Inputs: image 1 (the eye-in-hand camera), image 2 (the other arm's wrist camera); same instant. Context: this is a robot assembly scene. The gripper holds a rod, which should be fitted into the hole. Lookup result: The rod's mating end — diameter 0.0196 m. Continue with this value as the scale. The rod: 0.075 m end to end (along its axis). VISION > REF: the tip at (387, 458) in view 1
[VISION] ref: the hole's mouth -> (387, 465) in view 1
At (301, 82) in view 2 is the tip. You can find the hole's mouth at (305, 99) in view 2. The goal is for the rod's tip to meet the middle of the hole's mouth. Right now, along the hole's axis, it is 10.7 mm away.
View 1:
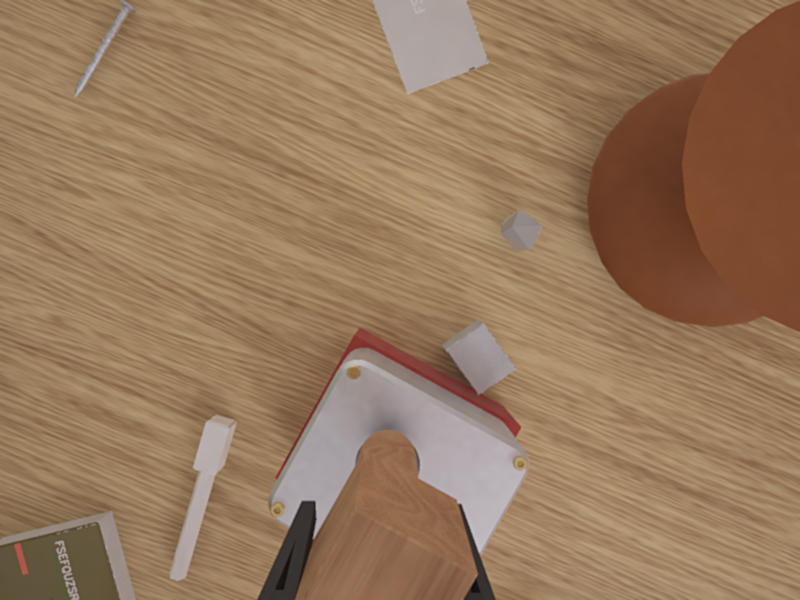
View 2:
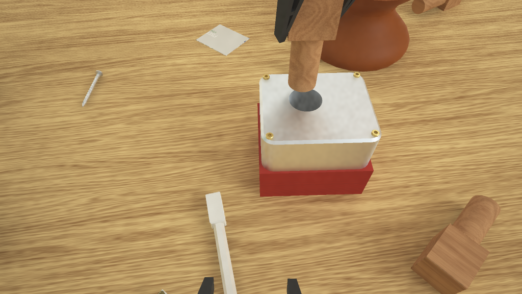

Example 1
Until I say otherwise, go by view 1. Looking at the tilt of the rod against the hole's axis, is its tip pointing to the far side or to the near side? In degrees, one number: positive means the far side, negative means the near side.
0
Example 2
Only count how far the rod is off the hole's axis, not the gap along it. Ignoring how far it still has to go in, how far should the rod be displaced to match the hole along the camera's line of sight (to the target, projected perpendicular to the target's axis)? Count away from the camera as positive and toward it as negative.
+7 mm
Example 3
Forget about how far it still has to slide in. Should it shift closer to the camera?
No
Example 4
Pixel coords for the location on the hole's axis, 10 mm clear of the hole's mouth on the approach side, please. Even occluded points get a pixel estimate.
(387, 476)
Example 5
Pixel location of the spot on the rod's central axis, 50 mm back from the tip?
(384, 533)
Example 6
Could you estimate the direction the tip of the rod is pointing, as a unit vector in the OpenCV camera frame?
[-0.01, -0.04, 1.00]
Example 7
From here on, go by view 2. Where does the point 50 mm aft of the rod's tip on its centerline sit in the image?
(310, 15)
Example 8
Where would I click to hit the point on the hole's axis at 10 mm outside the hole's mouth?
(307, 88)
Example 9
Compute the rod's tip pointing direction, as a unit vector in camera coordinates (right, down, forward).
[0.01, 0.59, 0.80]
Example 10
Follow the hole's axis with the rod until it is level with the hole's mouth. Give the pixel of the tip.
(300, 93)
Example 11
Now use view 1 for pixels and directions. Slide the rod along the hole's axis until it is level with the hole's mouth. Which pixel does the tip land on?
(388, 447)
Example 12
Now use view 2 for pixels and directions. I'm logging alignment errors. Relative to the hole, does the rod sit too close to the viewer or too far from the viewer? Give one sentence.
It sits too far from the viewer.
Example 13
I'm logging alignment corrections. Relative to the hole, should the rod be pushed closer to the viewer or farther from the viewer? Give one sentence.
It should be pushed closer to the viewer.
